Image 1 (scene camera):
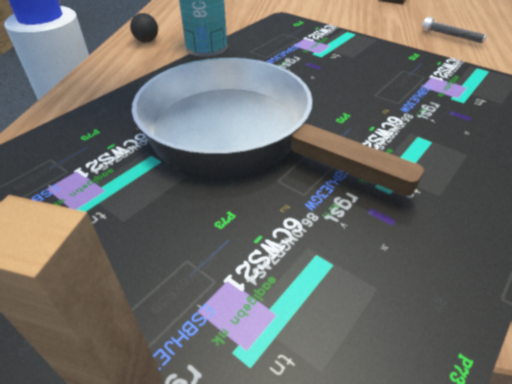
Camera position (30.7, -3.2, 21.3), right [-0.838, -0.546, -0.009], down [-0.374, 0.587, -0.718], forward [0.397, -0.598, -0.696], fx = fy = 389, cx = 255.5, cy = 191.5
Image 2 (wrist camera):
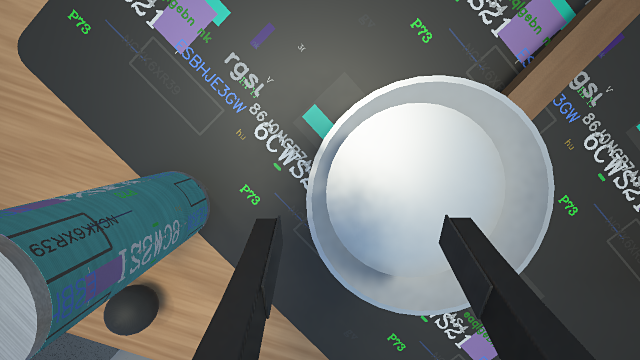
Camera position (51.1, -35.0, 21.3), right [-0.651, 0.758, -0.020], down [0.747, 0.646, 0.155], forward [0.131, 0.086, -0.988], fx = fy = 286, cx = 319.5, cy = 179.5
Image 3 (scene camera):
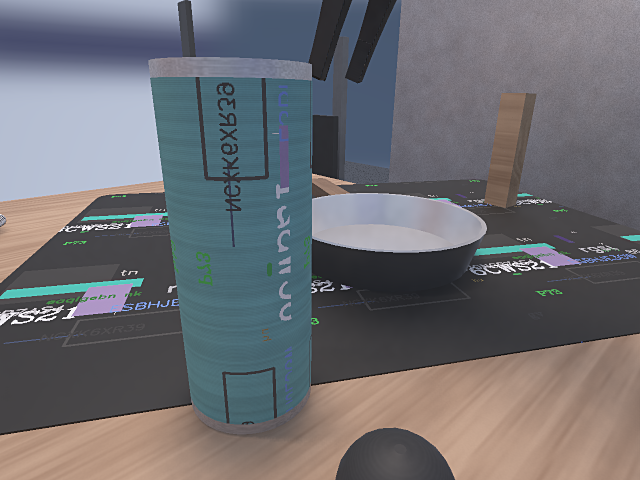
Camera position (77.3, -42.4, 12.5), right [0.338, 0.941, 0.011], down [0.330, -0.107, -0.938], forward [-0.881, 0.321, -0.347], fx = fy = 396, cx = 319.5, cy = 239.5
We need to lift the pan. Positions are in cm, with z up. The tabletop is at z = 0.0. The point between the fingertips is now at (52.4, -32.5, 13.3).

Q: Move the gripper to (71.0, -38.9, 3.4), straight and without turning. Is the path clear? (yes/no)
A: no

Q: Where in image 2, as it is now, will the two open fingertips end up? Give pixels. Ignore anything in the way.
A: (64, 316) and (129, 316)

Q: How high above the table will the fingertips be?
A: 3.4 cm
